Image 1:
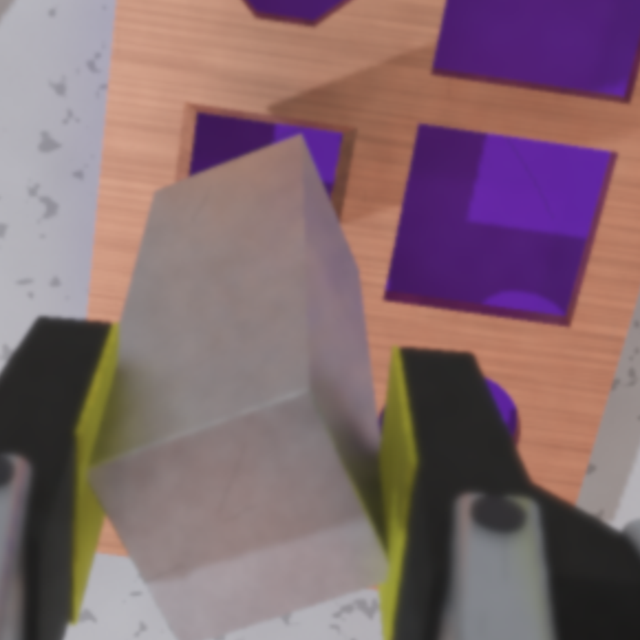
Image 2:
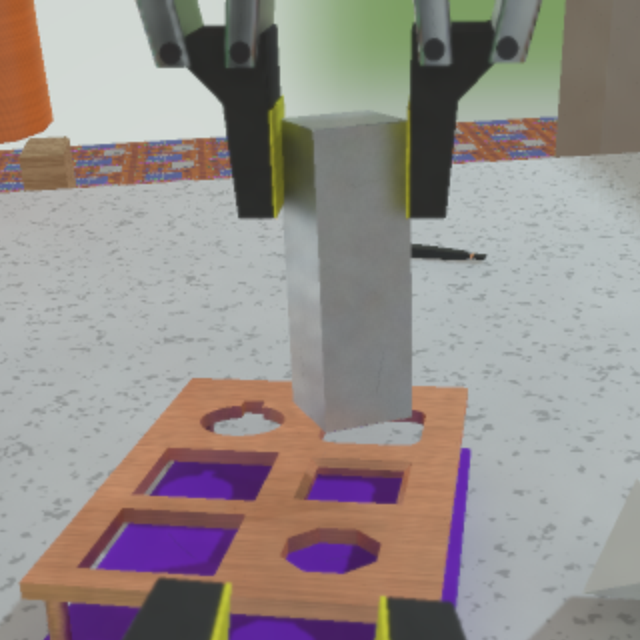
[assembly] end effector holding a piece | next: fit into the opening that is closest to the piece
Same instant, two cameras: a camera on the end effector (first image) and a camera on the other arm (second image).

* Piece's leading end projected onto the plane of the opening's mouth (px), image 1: [263, 175]
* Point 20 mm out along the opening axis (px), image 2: [354, 408]
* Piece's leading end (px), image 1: [258, 229]
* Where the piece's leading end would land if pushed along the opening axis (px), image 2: [352, 484]
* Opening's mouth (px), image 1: [259, 194]
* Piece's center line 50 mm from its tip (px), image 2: [345, 211]
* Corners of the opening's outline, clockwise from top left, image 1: [195, 115], [343, 137], [319, 269], [178, 249]
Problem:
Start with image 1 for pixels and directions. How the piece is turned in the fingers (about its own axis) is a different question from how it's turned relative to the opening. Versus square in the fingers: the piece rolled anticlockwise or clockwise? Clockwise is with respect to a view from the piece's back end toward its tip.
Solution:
Anticlockwise
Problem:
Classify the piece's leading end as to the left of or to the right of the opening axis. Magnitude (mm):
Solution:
Right, 0.4 mm
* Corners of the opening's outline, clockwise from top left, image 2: [317, 460], [404, 464], [395, 501], [302, 496]
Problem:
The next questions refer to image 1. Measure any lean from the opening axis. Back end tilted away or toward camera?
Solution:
toward
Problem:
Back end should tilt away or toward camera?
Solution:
away
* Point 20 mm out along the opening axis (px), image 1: [253, 247]
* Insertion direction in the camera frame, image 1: [0.03, -0.41, 0.91]
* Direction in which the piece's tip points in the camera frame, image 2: [0.04, 0.90, 0.42]
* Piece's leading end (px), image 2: [351, 409]
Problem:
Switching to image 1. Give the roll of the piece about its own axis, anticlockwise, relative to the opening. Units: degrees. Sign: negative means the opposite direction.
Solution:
31
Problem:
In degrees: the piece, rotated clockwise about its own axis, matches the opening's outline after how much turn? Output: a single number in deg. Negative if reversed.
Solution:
31
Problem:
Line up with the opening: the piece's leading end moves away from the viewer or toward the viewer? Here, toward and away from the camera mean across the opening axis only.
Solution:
Away
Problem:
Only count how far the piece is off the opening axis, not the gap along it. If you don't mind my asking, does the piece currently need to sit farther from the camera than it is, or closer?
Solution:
farther
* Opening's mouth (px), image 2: [354, 479]
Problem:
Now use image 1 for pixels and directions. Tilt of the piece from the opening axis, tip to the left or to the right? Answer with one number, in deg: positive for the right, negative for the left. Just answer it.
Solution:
-1
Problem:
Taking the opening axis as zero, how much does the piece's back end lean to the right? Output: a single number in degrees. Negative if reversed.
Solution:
1
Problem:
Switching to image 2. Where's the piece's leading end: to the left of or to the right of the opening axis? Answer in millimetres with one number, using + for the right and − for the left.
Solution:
-0.7
